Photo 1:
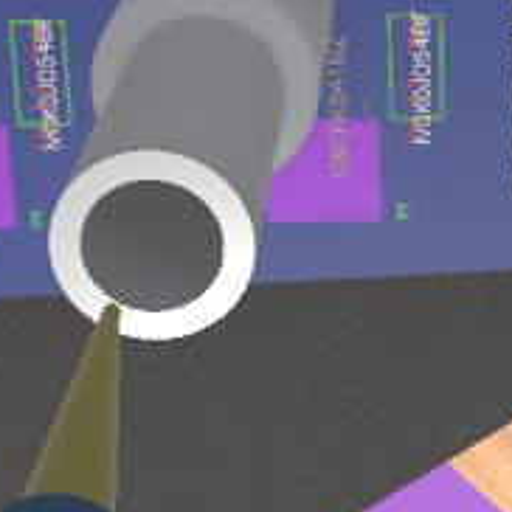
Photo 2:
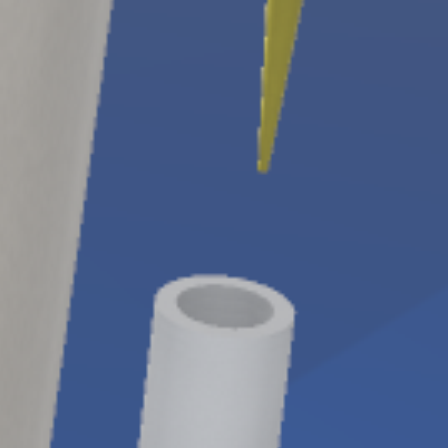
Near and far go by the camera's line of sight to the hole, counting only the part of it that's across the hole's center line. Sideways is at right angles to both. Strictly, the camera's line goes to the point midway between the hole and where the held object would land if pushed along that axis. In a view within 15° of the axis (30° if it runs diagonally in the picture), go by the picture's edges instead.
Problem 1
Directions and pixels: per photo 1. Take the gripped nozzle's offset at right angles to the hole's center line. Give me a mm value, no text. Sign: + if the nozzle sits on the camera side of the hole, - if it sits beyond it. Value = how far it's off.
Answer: 4
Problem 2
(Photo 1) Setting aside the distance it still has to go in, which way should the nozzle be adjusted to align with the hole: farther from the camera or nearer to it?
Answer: Farther
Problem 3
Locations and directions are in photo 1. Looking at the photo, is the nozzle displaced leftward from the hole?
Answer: Yes
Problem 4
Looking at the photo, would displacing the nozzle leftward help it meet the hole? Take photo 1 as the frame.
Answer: No
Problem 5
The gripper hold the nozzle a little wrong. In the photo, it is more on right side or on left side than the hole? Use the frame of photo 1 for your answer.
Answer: Left side
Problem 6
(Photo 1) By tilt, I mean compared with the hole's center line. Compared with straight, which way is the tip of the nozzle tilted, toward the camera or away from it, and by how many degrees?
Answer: Away from the camera, 5.6°
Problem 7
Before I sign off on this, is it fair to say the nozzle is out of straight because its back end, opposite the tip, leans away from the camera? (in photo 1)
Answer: No
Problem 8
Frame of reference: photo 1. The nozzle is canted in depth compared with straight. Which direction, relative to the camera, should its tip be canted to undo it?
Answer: Toward the camera
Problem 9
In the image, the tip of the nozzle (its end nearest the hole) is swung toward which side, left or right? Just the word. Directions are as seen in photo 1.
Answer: left
